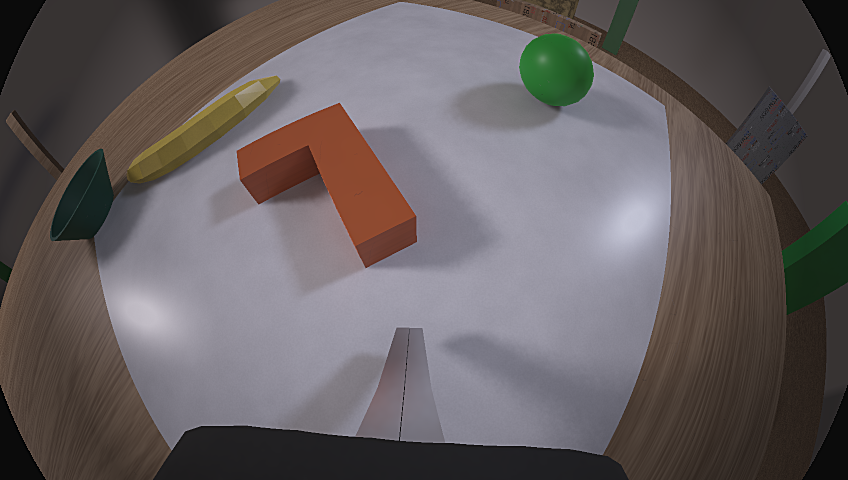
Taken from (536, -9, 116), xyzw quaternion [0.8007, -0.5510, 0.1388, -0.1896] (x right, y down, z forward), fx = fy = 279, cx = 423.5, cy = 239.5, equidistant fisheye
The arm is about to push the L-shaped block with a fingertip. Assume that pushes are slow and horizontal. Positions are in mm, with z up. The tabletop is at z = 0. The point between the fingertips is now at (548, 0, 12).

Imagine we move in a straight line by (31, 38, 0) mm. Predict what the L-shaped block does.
It slides along with almost no turn.

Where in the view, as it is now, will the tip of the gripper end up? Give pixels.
(354, 233)

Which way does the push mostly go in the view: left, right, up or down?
up

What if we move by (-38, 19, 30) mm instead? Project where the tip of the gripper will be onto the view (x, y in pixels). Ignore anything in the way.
(291, 414)

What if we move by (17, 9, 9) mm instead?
(402, 277)

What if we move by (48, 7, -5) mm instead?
(434, 229)
